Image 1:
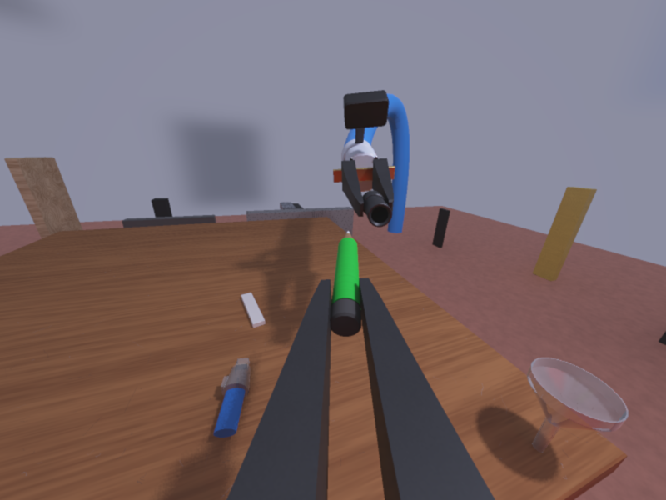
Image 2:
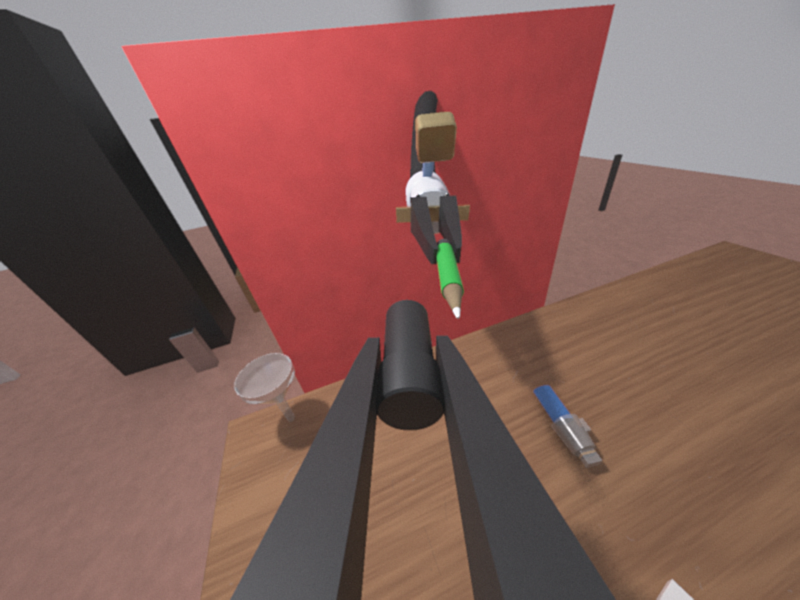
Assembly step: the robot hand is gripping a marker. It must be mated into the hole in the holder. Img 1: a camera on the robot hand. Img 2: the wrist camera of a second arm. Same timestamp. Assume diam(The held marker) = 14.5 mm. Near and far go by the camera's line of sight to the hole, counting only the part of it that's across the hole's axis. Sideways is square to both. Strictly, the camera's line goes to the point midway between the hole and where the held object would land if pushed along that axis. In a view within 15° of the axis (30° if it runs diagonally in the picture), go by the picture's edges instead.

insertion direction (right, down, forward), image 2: [0.00, 0.56, -0.83]
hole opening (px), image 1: (380, 215)

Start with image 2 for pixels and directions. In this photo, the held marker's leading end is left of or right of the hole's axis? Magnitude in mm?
27.2 mm right

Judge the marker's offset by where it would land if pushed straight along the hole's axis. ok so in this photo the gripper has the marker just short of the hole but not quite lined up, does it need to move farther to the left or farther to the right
farther to the left
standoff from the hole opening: 10.9 mm
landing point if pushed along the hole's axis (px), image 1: (347, 227)

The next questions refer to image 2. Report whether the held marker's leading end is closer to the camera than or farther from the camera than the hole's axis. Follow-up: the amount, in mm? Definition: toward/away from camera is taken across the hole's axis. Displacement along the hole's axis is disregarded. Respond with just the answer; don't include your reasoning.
14.7 mm farther

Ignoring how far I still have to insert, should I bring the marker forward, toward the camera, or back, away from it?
I should bring it forward.
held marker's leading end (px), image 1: (348, 231)
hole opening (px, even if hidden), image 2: (406, 316)
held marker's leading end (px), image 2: (458, 317)
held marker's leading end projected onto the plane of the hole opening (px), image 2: (461, 329)
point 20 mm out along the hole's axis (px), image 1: (384, 222)

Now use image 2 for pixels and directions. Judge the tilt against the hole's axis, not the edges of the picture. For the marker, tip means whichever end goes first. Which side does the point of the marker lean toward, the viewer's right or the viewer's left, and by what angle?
The viewer's left, 3°

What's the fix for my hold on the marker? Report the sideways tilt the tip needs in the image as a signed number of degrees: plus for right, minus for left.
3°

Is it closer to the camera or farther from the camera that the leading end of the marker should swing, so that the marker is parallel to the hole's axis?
farther
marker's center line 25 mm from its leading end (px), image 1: (347, 243)
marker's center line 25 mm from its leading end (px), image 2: (453, 295)
